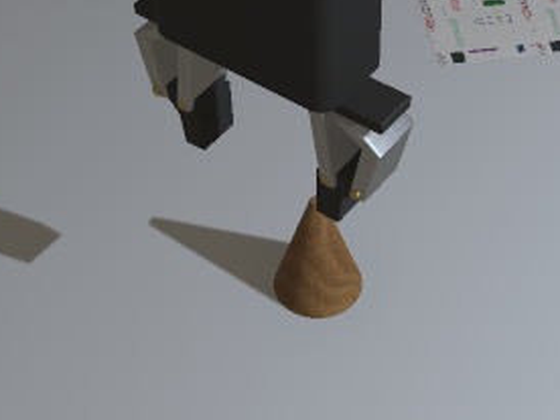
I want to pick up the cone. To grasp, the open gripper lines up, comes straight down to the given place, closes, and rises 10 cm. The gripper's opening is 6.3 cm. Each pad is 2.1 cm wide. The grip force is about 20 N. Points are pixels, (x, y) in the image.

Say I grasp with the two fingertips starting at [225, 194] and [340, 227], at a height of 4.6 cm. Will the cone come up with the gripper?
Yes.
